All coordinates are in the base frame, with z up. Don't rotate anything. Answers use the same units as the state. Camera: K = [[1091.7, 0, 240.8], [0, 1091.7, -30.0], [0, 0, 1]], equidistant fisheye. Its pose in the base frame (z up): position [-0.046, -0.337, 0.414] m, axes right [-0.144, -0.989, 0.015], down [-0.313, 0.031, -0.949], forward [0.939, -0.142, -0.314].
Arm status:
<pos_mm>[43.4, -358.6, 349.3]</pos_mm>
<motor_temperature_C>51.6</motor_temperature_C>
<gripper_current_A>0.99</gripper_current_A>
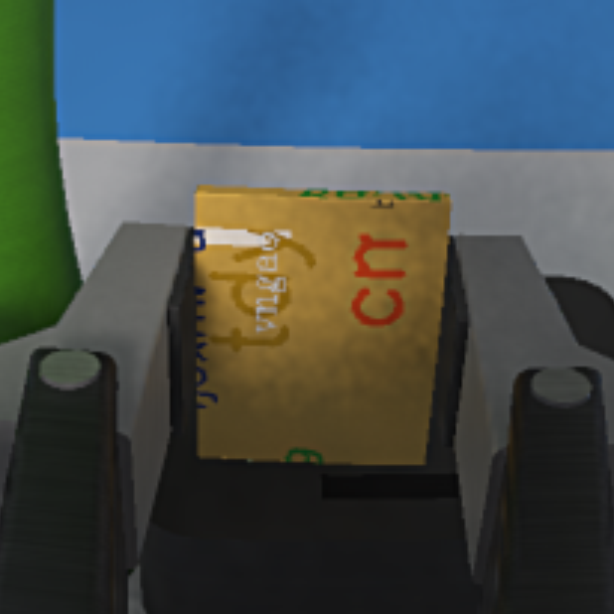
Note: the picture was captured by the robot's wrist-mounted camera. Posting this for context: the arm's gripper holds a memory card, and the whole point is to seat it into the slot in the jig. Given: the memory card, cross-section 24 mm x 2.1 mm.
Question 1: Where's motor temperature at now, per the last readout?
51.6 C
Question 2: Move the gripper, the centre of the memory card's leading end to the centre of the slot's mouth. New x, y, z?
[40.4, -372.5, 345.4]
